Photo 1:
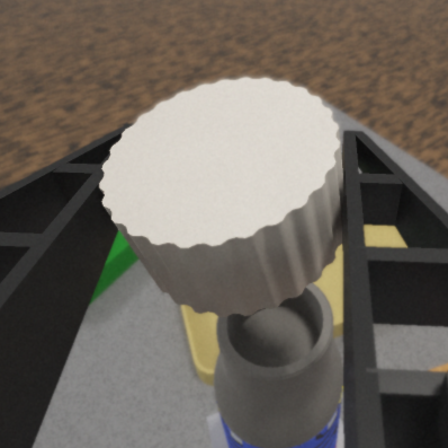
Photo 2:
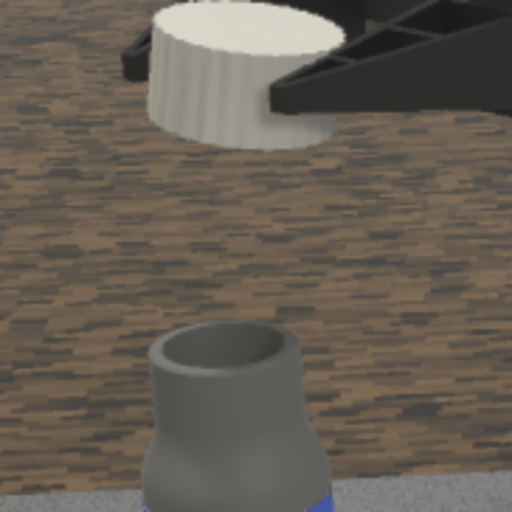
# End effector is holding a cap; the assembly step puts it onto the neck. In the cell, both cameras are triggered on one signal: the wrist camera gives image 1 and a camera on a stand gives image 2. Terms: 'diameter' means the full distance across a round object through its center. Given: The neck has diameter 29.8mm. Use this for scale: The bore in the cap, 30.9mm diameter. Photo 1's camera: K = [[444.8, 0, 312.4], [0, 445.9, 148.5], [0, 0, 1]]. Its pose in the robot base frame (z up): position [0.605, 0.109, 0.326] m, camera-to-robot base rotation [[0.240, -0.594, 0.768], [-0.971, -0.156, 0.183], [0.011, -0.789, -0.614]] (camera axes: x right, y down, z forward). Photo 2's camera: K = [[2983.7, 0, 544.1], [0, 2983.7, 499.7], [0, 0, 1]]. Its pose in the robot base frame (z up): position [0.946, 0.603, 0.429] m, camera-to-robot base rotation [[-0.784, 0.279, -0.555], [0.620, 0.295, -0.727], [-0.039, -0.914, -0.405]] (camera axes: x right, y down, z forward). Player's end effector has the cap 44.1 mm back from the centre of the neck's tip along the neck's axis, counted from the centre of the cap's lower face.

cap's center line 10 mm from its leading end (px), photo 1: [233, 182]
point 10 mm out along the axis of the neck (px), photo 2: [219, 297]
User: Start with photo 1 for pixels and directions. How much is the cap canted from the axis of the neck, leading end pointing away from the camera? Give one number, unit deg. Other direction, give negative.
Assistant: 4
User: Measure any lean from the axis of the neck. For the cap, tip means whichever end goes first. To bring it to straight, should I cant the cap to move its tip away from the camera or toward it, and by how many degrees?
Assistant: Tip toward the camera, 4°
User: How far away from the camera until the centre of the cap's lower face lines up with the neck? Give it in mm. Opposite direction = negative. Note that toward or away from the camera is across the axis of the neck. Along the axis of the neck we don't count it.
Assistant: 6.9
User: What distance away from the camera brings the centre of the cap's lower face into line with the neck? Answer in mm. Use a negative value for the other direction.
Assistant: 6.9
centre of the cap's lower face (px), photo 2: [242, 119]
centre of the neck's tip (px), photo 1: [275, 319]
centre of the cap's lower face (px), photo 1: [246, 220]
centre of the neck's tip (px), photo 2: [223, 345]
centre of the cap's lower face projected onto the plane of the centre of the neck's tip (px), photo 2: [260, 336]
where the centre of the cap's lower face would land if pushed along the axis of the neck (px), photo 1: [261, 347]
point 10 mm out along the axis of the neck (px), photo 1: [273, 295]
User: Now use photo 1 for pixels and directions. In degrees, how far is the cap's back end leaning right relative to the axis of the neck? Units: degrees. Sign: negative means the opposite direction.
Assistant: -8
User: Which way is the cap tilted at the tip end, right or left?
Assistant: Right
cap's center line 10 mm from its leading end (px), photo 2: [246, 69]
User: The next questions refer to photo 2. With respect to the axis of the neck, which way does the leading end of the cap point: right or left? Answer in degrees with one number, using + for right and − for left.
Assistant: -9
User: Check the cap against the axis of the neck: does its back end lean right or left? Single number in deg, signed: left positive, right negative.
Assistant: -9
